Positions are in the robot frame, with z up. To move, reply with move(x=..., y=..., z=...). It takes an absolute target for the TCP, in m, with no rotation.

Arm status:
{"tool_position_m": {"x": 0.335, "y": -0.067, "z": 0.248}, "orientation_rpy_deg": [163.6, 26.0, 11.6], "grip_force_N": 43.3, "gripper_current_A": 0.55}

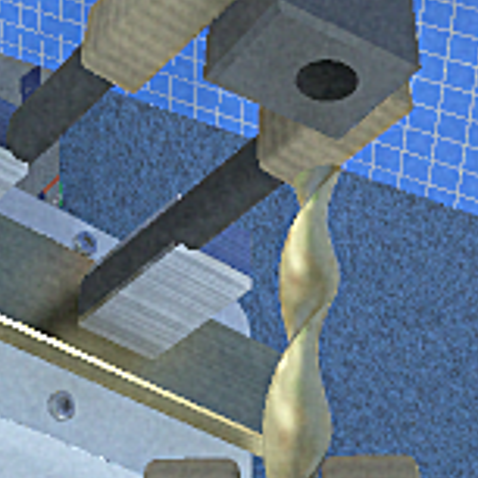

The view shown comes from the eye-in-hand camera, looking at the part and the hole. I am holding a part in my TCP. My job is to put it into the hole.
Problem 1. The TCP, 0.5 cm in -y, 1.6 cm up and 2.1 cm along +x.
move(x=0.356, y=-0.072, z=0.264)
